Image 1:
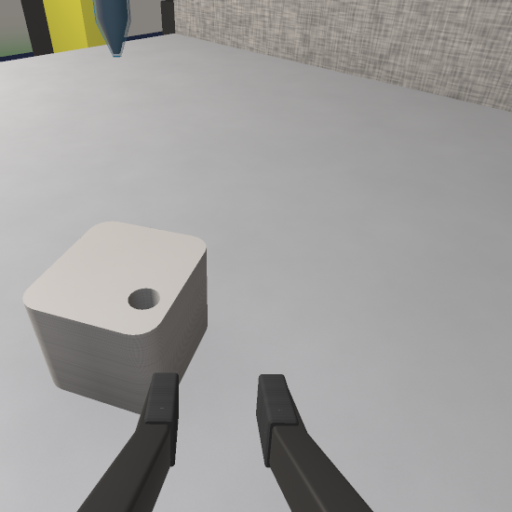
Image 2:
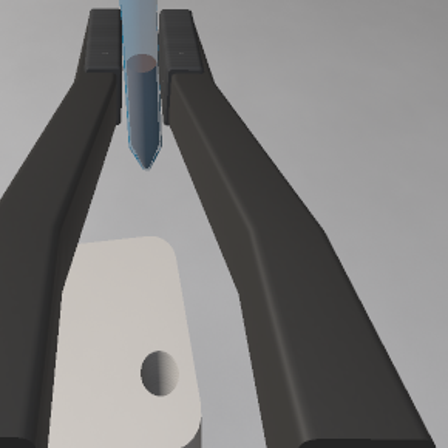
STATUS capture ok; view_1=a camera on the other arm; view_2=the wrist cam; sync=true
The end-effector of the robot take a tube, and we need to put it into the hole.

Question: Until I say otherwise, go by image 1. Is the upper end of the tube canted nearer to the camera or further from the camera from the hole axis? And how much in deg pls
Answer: Further, 2 deg
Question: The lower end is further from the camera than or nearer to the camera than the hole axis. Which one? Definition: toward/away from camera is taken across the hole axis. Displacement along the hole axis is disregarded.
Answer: Further
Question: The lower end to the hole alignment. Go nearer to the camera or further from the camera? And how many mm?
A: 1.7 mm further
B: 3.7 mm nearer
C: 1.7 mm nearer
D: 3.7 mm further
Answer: B
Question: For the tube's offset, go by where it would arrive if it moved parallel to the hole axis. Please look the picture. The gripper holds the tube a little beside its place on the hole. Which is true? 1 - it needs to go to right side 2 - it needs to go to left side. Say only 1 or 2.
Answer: 2
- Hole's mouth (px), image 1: x=144, y=298
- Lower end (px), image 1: x=117, y=56
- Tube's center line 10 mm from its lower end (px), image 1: x=112, y=13
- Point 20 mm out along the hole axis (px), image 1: x=138, y=257
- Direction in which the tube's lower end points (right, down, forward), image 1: [0.00, 0.80, 0.60]
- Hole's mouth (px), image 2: x=159, y=372
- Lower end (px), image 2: x=146, y=167
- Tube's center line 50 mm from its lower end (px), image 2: x=138, y=10
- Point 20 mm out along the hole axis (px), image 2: x=157, y=333
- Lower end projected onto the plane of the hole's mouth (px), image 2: x=156, y=358
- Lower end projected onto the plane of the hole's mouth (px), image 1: x=147, y=292
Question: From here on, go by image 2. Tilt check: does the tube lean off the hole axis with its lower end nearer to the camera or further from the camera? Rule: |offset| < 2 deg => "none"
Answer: Nearer
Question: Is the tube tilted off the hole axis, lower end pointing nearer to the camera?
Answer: Yes
